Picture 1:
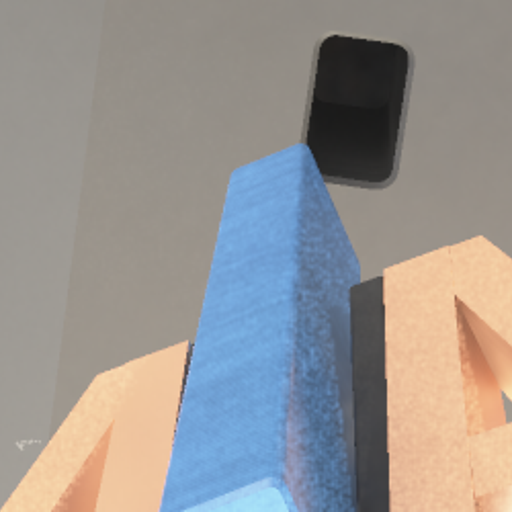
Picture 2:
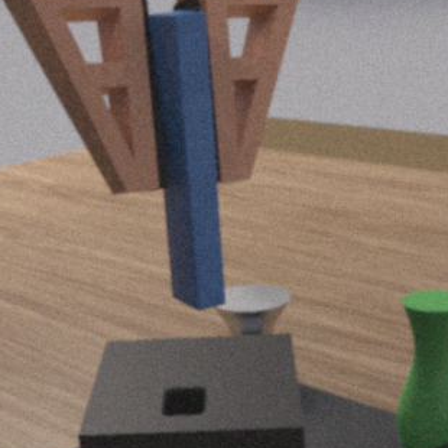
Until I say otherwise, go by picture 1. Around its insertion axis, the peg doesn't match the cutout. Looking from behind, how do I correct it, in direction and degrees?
Clockwise by 31.1°

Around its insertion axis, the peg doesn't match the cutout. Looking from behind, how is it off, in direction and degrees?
Counter-clockwise by 31.1°

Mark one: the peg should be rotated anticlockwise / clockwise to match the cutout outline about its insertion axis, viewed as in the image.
clockwise

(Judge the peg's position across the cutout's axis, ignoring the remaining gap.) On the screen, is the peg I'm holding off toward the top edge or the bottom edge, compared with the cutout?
bottom

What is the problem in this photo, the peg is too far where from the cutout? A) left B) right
A

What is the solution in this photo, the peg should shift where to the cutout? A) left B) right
B

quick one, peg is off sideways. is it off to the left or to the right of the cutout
to the left
